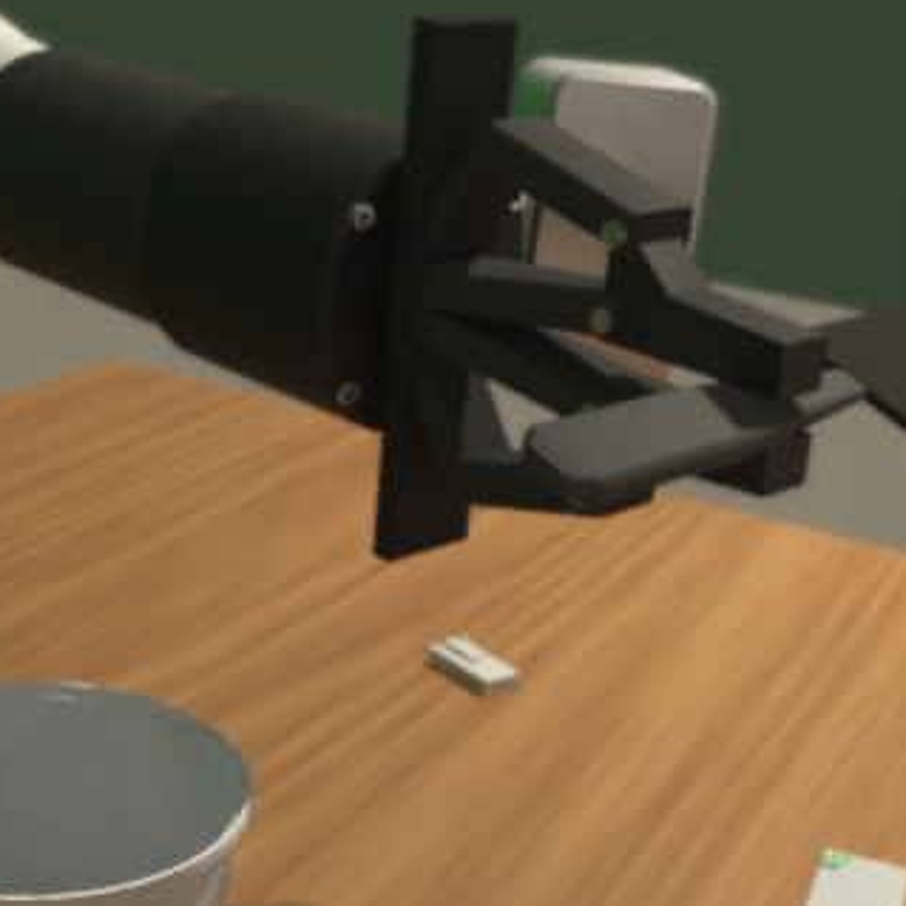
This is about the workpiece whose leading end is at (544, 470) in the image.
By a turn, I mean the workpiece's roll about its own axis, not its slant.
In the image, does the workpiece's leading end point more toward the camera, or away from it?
toward
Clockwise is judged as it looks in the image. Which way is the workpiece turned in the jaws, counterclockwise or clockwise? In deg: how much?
19° clockwise
